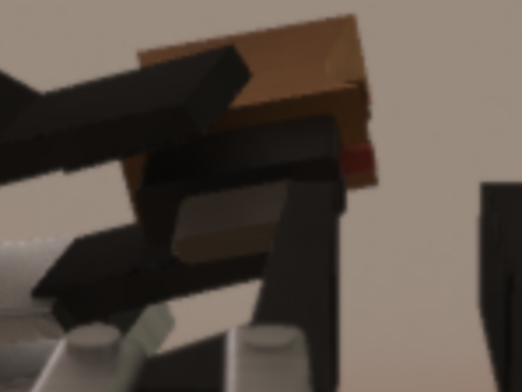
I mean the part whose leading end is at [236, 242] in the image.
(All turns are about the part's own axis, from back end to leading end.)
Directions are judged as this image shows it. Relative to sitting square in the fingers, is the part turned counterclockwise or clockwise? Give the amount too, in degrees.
clockwise, 19 degrees

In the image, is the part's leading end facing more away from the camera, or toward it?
toward
